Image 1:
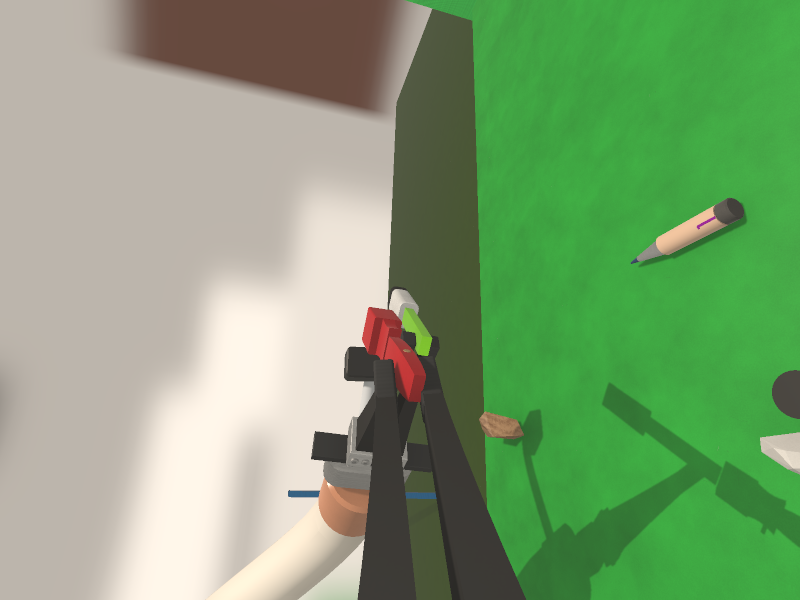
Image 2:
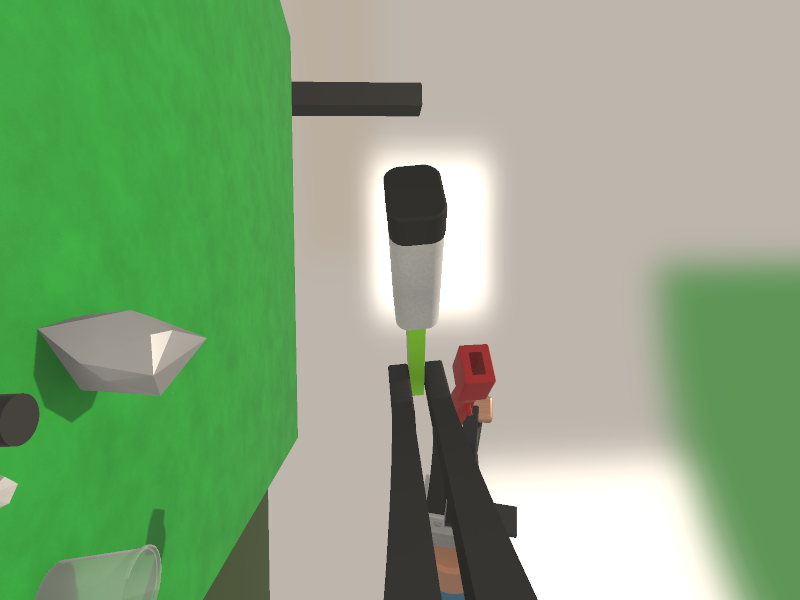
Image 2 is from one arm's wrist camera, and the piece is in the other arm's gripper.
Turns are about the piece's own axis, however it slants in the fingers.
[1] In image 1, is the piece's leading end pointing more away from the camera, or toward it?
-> Away
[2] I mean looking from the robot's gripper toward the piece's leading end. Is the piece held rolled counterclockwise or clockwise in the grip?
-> Clockwise
